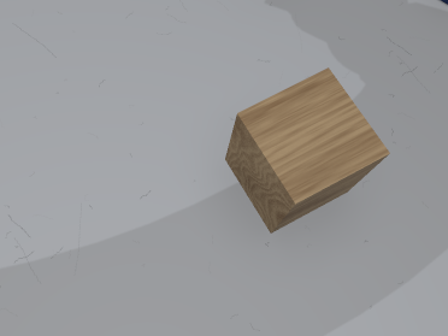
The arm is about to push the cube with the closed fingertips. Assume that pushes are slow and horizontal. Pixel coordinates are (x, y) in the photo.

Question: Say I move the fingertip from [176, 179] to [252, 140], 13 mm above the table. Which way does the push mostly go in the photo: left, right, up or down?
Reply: right

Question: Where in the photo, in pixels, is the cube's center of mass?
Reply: [297, 156]

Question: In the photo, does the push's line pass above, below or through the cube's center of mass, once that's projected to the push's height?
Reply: Above it

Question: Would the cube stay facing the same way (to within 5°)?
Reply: No
